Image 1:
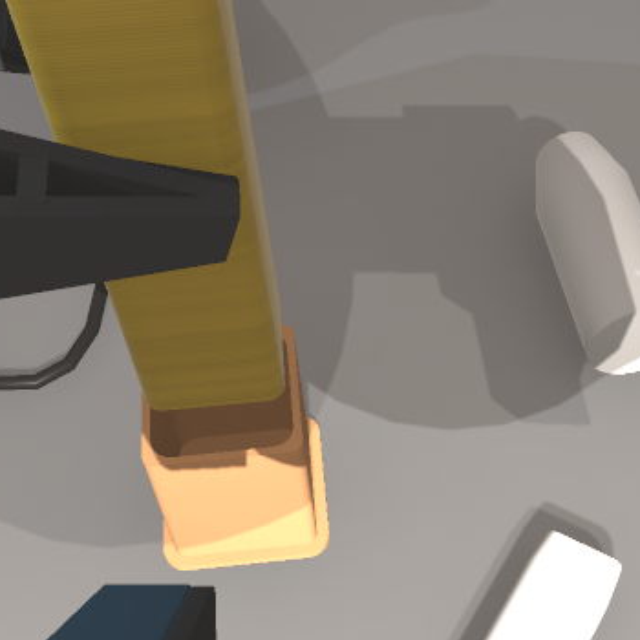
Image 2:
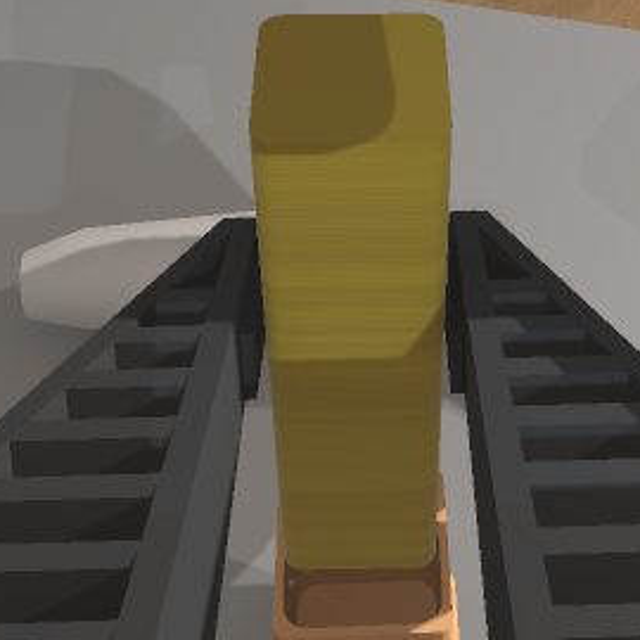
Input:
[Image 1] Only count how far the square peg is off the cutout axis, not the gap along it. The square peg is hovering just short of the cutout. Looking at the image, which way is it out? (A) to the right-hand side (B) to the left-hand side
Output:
A
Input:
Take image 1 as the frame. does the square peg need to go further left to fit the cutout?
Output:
yes
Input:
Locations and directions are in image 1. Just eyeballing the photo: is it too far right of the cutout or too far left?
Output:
It's too far right.
